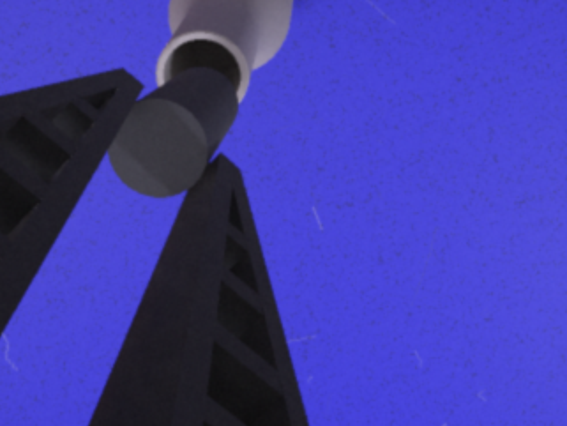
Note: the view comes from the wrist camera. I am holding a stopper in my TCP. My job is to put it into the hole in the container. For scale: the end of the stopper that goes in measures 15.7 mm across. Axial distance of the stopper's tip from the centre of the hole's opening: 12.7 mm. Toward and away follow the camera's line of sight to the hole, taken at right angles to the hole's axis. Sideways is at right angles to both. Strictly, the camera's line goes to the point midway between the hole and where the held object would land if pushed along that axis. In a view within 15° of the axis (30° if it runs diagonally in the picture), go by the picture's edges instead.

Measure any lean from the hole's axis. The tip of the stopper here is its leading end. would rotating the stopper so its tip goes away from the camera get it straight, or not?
no
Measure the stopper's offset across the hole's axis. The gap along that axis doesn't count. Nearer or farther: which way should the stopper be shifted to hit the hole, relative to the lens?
Nearer
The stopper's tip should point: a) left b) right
a
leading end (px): (201, 103)
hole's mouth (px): (202, 76)
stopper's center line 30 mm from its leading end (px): (160, 145)
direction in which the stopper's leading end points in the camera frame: [0.07, -0.17, 0.98]
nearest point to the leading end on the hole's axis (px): (193, 95)
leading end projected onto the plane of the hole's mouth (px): (209, 83)
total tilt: 8°
